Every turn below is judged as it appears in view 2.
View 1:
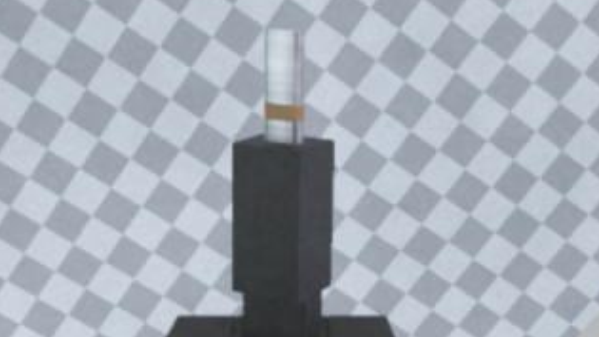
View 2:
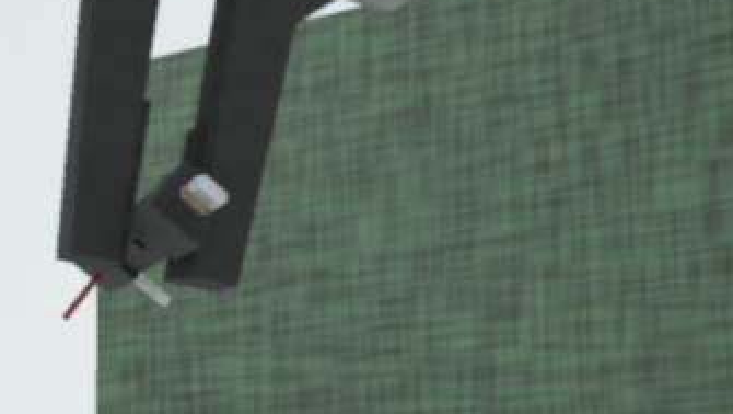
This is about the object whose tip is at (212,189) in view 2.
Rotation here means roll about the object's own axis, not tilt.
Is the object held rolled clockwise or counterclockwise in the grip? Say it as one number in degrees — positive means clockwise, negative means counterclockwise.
29
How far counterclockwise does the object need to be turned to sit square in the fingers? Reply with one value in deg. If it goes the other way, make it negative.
29
